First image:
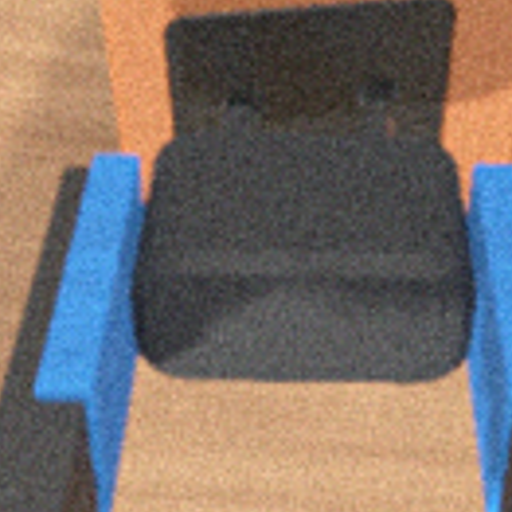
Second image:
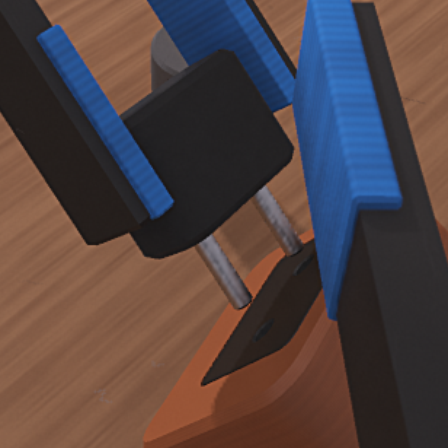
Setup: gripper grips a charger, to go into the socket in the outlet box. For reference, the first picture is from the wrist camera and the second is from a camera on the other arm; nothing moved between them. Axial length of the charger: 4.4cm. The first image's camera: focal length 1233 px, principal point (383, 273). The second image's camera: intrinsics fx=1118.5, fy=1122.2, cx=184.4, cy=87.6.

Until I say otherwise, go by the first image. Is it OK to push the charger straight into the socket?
No. Swing the charger's rear end 7 deg right and 10 deg away from the camera, pivoting on its tip. Move the charger 1 mm right. Then guide it straight in.
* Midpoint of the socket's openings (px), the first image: (312, 97)
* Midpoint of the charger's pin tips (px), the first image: (308, 118)
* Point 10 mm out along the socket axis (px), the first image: (323, 145)
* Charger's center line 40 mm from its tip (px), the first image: (304, 308)
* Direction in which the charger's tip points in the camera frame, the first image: [-0.04, -0.64, 0.77]
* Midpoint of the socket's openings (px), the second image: (283, 296)
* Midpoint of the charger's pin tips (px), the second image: (271, 277)
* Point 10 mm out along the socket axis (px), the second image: (248, 262)
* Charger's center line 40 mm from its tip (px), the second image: (164, 110)
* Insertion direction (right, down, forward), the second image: [0.71, 0.70, 0.07]
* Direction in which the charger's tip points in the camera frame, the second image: [0.54, 0.84, 0.08]
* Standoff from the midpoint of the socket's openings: 4 mm
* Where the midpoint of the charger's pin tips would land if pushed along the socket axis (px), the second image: (286, 292)
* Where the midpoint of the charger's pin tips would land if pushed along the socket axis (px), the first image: (303, 98)
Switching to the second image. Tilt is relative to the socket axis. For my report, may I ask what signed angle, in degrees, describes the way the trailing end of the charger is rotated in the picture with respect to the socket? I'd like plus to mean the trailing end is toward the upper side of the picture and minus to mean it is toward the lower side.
+13°
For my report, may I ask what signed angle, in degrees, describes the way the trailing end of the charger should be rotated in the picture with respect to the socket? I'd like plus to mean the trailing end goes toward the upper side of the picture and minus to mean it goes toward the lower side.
-13°
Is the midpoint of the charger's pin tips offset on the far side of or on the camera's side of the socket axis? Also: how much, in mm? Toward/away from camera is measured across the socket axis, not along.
Far side, 1 mm
